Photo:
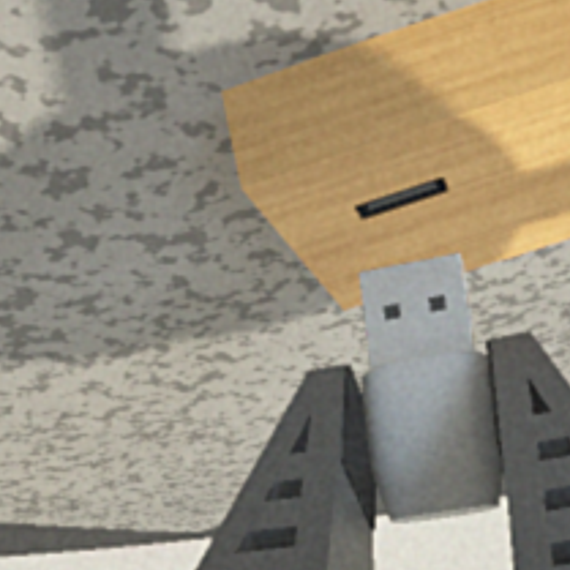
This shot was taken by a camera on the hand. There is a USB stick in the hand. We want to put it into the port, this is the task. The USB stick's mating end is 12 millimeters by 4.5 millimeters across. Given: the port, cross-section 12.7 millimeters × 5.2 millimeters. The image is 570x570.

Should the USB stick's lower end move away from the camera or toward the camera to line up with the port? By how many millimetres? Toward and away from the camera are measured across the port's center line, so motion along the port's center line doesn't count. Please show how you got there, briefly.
Tip at (411, 267), port at (402, 198)
Gap along the axis ≈ 14.2 mm
Pushed straight in, it lands at (381, 165)
Its miss has a component of 38.0 px toward the camera
Scale that way ≈ 3.52 px/mm
Offset = 38.0 / 3.52 = 10.8 mm
Final answer: Away, 10.8 mm
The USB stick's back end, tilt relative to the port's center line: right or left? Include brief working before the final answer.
Tip at (411, 267)
20 mm back along its center line: (434, 434)
If it were straight, that would be at (457, 429)
The difference has a component of 23.7 px left
At about 9.03 px/mm, that's 23.7 / 9.03 = 2.6 mm
Its back end leans asin(2.6 / 20) = 7° that way, so its tip points right
Final answer: Left
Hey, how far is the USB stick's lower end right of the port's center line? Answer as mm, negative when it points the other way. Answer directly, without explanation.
-1.3
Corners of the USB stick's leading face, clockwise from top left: (357, 271), (459, 251), (464, 264), (366, 283)
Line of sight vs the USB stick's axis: 69°
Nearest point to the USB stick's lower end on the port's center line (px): (430, 294)
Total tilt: 8°
